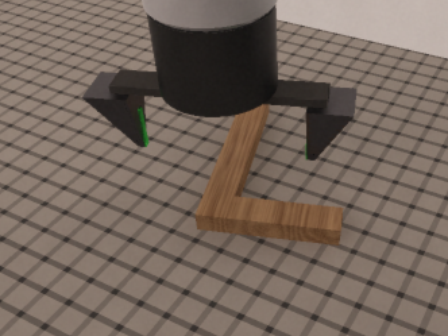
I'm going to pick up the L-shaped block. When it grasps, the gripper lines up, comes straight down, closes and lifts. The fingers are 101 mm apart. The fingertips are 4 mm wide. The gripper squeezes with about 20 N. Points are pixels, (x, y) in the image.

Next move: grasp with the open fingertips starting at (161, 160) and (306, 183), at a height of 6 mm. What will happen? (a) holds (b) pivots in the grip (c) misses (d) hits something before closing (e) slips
a
